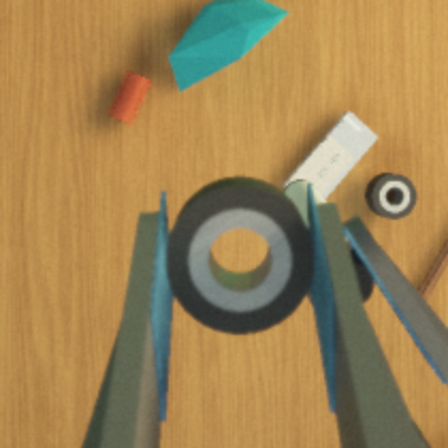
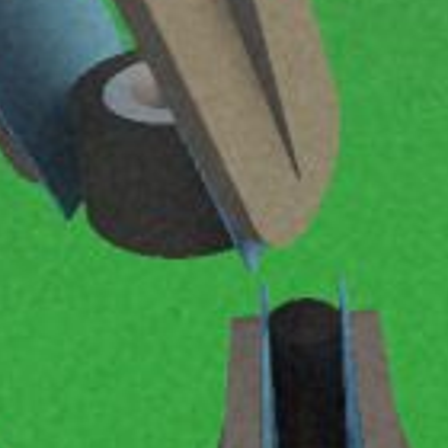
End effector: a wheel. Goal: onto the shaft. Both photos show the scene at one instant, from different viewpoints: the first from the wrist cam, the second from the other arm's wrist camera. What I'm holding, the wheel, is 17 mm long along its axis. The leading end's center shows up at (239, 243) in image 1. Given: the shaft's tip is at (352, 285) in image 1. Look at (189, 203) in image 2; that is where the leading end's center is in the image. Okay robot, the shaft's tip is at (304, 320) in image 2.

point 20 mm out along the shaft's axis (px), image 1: (366, 308)
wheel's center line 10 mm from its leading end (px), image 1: (239, 252)
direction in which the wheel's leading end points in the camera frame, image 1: [0.00, -0.03, 1.00]
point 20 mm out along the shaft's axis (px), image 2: (296, 181)
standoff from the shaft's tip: 5 mm
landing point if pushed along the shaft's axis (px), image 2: (192, 233)
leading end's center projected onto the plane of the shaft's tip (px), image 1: (239, 239)
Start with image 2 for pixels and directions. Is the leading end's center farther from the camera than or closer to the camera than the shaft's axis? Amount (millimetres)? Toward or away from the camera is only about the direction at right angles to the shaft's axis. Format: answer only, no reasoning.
22 mm farther
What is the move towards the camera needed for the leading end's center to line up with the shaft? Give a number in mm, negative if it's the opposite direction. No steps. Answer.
22
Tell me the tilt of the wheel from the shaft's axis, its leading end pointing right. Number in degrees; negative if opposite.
0
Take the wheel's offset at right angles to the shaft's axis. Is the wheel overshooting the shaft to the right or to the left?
left
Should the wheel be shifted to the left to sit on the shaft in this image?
No
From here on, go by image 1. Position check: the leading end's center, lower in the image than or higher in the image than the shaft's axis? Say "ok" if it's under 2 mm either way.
higher
